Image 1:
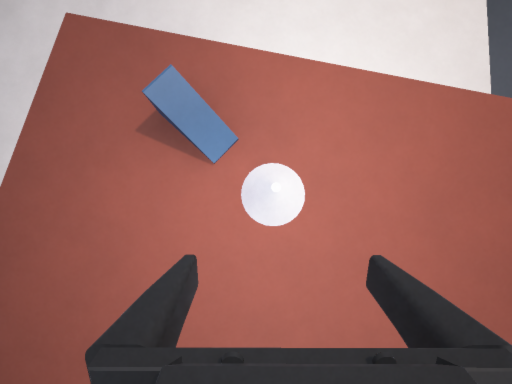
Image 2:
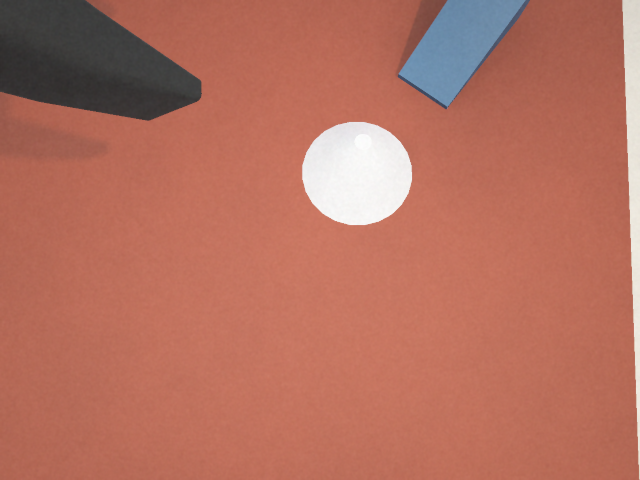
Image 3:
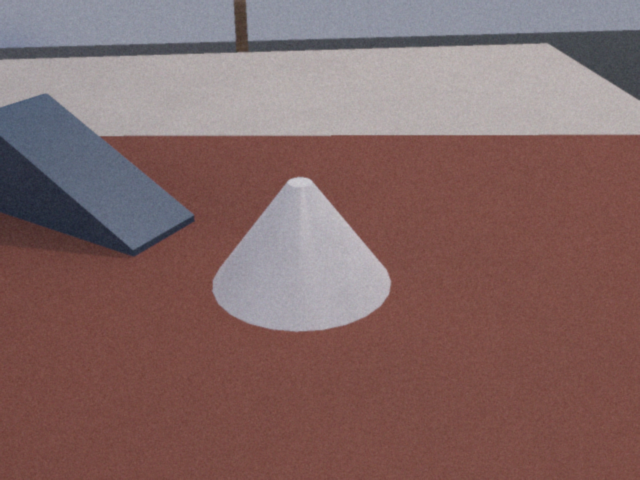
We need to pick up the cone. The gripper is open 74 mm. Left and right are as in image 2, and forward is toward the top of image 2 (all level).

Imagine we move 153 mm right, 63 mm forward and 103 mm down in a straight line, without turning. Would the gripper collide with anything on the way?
Yes.
